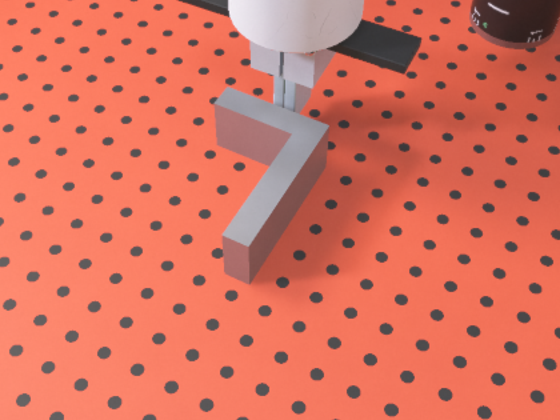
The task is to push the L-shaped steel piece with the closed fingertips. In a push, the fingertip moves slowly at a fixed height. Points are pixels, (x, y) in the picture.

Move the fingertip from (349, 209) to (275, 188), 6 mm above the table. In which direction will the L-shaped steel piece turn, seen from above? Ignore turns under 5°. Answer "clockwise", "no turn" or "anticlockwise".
no turn

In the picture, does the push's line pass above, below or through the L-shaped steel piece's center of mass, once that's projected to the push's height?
Through it

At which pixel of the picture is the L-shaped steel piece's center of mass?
(271, 174)
